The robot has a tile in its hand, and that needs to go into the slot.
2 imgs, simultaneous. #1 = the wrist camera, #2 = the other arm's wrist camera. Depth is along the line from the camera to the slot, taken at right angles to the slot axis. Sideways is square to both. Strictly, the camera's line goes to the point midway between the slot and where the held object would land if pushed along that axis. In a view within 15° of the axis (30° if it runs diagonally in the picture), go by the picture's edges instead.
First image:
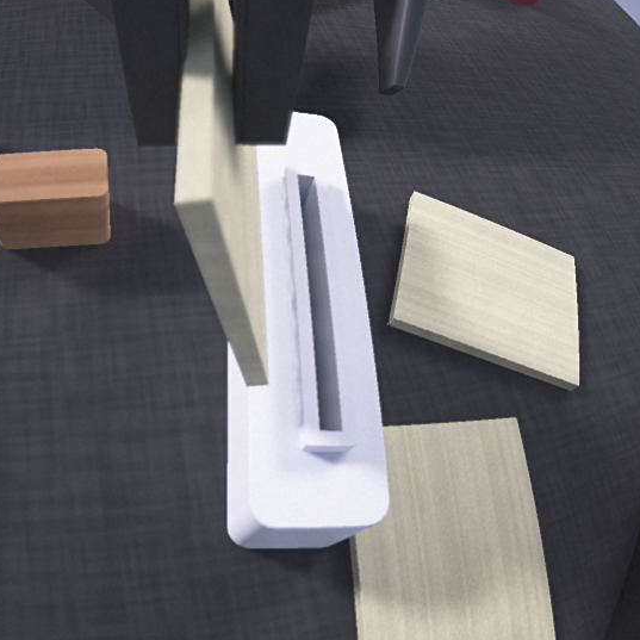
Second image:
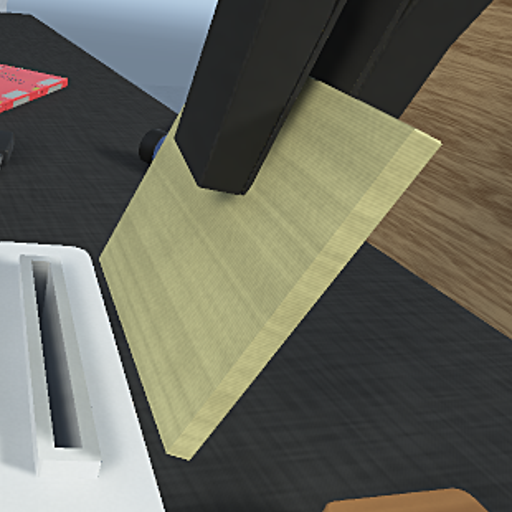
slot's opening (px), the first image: x=318, y=285
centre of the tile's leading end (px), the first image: x=252, y=242
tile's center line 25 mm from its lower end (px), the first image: x=233, y=162
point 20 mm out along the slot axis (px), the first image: x=345, y=229
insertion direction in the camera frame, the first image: [-0.11, 0.56, 0.82]
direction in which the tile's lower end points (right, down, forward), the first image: [0.20, 0.55, 0.82]
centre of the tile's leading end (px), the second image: x=134, y=338
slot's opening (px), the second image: x=51, y=335
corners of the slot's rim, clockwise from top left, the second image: x=31, y=260, x=49, y=261, x=82, y=448, x=54, y=447
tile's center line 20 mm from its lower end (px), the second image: x=187, y=254
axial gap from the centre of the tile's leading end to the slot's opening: 5 mm
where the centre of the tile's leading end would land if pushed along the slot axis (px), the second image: x=129, y=357
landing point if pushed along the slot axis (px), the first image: x=249, y=255
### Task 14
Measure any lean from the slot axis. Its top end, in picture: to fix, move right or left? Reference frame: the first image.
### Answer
right
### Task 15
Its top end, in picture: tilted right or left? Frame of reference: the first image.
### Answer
left
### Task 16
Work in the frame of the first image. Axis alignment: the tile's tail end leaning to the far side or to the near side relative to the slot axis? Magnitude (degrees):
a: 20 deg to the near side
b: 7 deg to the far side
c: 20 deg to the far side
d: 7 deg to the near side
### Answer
d
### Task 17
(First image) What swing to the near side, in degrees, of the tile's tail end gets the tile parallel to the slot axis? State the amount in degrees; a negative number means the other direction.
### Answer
-7
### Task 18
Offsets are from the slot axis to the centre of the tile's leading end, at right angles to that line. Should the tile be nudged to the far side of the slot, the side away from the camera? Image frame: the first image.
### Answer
No
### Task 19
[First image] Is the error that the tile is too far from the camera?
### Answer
Yes
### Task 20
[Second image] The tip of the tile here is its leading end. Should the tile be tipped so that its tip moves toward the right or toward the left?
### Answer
Its tip should move toward the right.
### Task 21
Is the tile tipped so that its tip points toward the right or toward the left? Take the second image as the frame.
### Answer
Its tip points toward the left.
